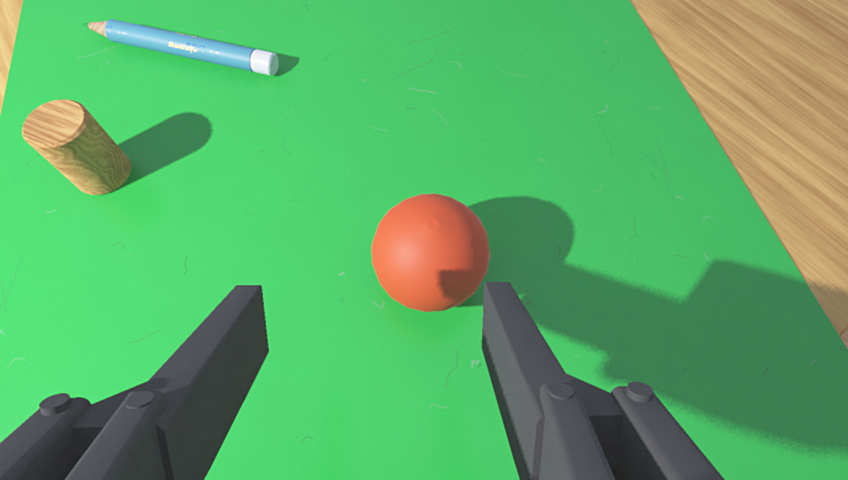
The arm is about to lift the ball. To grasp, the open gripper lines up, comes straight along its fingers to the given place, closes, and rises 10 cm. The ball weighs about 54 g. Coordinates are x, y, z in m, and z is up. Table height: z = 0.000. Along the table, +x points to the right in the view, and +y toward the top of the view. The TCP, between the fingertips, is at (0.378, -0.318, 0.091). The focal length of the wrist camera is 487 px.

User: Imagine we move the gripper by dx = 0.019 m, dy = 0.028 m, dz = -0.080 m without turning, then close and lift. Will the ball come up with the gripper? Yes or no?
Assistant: No

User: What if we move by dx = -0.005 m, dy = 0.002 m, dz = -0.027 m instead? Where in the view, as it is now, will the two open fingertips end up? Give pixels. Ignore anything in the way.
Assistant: (270, 337) and (457, 334)

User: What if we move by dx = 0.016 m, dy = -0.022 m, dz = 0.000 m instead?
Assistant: (312, 392) and (542, 387)

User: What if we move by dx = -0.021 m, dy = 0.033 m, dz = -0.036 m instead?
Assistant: (248, 266) and (414, 264)
